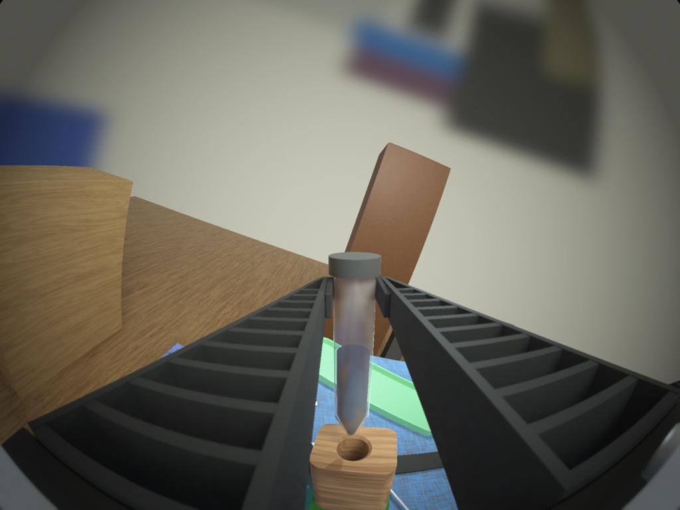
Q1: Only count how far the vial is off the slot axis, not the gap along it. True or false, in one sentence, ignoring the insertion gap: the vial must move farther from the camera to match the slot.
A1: False, it must not move farther from the camera.
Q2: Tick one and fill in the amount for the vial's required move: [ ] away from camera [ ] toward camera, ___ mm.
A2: Toward camera, 3.0 mm
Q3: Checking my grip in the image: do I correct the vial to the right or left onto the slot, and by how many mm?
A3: Right, 1.6 mm
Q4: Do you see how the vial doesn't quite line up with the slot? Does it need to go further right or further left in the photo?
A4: It needs to go further right.
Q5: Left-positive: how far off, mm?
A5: 1.6 mm
